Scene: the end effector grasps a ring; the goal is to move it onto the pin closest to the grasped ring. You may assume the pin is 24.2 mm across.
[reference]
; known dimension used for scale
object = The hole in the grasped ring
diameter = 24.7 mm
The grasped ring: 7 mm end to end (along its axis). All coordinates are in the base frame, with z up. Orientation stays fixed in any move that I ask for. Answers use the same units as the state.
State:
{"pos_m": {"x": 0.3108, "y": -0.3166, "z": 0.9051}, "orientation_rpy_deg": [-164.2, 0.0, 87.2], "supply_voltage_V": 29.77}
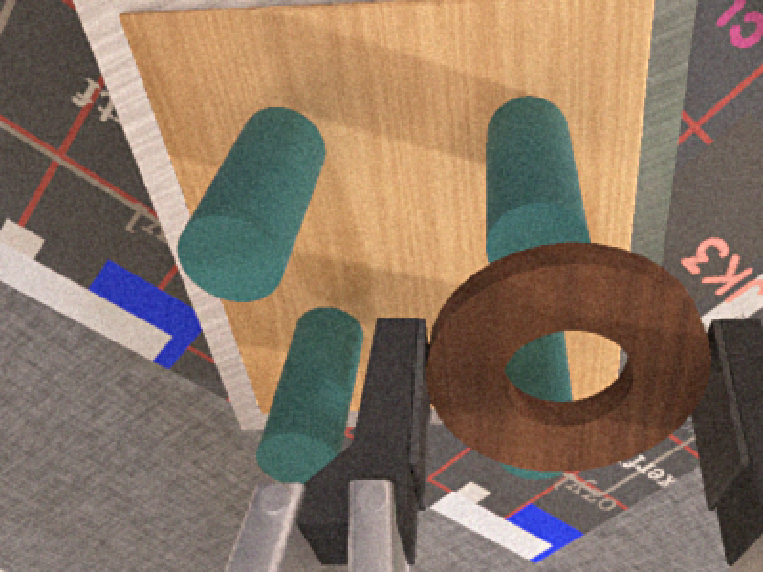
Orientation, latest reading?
[-164.2, 0.0, 87.2]

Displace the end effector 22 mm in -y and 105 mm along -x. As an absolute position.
{"x": 0.2058, "y": -0.3386, "z": 0.9051}
